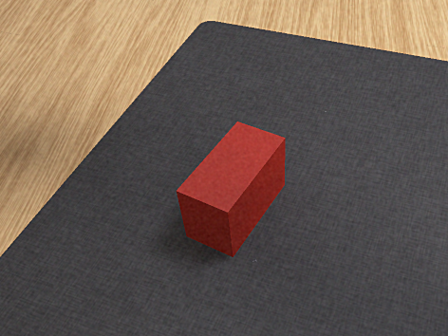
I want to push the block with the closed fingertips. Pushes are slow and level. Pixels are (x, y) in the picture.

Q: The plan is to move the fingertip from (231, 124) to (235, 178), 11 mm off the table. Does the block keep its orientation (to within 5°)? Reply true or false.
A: false
